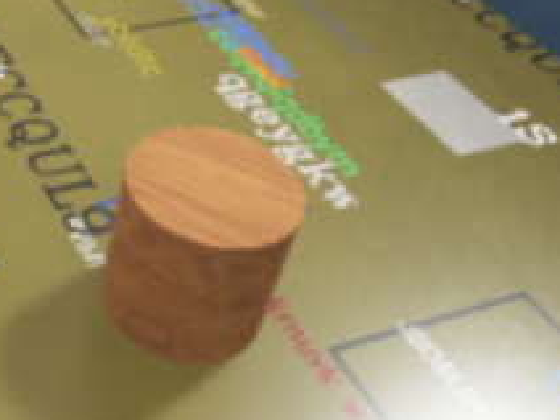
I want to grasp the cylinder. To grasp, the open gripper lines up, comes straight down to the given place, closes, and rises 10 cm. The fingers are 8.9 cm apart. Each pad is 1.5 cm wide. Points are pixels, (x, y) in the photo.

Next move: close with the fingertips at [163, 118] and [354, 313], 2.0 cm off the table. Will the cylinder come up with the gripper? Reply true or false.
false
